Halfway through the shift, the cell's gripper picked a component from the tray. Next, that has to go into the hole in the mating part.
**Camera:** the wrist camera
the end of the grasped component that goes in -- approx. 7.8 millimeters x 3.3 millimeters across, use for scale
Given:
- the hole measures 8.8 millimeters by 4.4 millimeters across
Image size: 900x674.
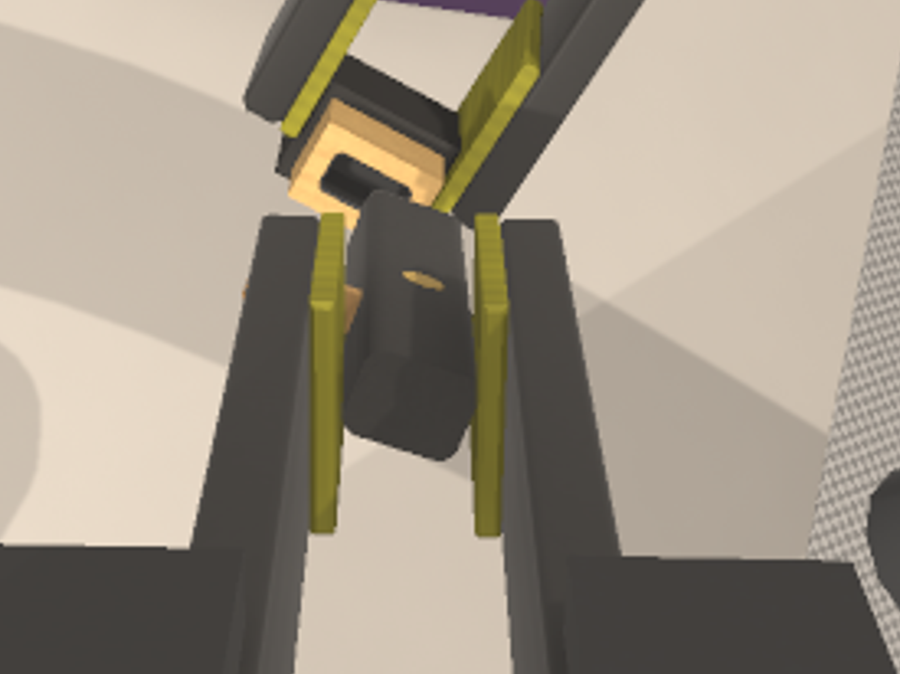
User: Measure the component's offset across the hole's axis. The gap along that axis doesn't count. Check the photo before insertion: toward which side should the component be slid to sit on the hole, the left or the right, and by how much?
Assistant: The left, 4 mm

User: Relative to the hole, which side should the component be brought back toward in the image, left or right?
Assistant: Left

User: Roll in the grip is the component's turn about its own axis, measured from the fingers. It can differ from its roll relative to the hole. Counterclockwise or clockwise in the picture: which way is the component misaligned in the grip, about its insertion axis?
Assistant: clockwise

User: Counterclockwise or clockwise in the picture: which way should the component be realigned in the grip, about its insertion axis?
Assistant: counterclockwise

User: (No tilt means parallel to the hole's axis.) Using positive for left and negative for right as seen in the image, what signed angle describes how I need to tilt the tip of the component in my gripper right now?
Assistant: -2°

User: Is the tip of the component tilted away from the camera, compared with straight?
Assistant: No

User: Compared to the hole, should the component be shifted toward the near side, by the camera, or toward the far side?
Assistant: Toward the far side, 2 mm.

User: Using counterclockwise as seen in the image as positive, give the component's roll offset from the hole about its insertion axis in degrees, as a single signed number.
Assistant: 9
